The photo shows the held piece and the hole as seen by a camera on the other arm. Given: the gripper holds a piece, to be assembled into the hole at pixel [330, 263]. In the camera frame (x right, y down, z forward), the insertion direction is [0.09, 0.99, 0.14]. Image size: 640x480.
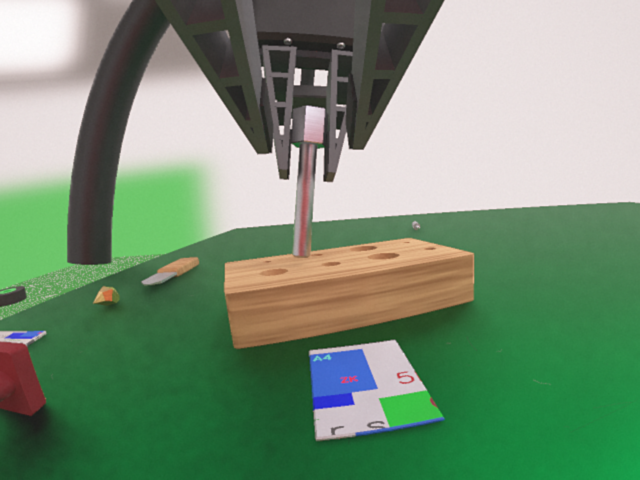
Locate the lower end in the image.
(301, 257)
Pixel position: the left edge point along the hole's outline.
(320, 264)
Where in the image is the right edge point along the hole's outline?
(340, 263)
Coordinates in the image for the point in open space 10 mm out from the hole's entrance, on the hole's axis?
(329, 246)
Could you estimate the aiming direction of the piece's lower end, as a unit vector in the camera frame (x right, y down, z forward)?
[-0.06, 1.00, 0.03]
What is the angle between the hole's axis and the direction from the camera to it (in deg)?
78°
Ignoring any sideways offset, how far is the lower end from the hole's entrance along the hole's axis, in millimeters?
4 mm
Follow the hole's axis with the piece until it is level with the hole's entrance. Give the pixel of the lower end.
(301, 265)
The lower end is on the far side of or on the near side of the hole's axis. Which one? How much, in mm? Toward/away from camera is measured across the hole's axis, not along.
Hard to tell from this view: probably between 4 mm to the near side and 8 mm to the far side. A closer look or another angle would help.
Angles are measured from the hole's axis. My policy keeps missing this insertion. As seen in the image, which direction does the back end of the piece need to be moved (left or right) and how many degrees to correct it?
Left, 9 degrees
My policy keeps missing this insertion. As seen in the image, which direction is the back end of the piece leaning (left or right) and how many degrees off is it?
Right, 9 degrees
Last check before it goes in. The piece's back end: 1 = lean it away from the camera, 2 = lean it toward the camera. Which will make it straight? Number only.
2
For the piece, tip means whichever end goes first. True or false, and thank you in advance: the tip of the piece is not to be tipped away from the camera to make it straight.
False
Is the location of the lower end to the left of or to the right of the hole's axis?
left
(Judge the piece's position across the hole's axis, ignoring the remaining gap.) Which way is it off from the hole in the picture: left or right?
Left
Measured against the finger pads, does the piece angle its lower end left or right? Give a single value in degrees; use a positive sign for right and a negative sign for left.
-1
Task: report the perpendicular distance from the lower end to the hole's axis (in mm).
17 mm
